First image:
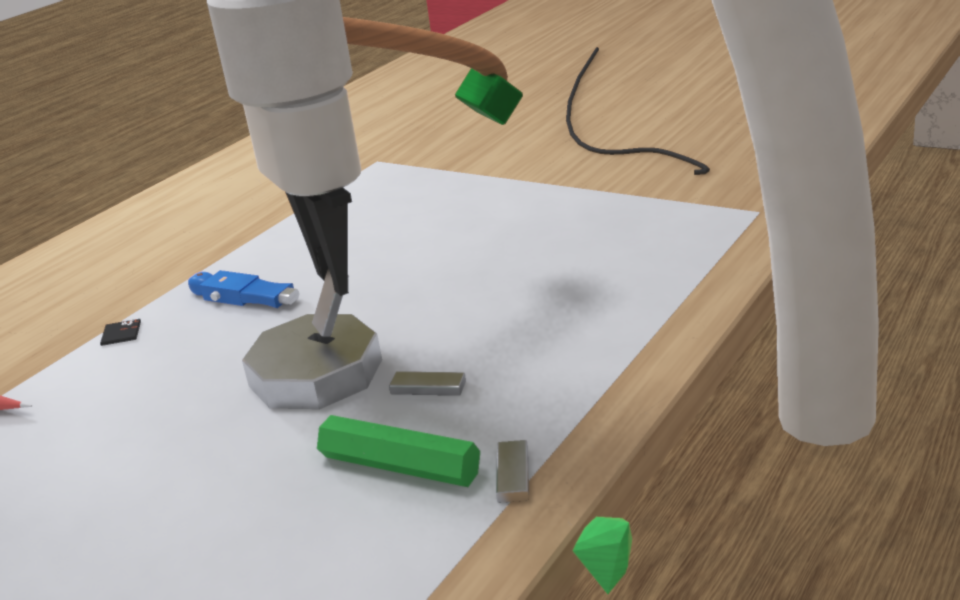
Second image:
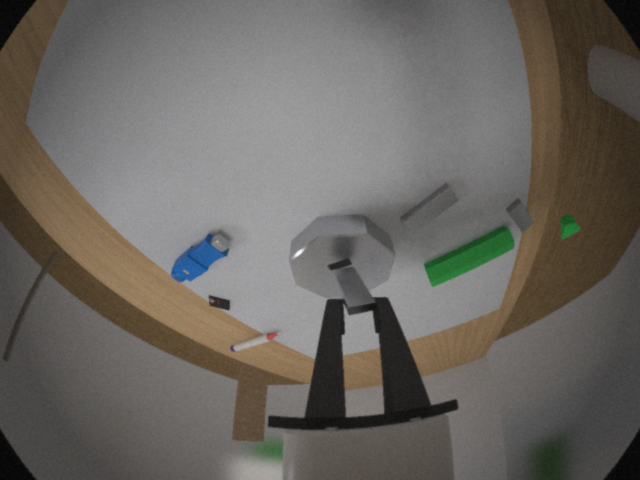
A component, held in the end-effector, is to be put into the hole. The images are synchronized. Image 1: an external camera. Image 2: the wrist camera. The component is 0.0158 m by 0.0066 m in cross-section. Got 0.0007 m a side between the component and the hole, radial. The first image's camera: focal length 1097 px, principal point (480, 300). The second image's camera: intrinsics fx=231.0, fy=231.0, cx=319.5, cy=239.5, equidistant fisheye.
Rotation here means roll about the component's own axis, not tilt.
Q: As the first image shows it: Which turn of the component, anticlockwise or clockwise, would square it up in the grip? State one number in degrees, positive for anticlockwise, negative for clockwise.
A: -4

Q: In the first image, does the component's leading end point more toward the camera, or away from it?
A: Away

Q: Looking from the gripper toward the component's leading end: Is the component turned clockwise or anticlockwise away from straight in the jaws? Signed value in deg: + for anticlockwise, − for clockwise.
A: 4

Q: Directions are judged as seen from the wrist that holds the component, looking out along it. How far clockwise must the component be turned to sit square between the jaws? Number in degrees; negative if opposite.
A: 4
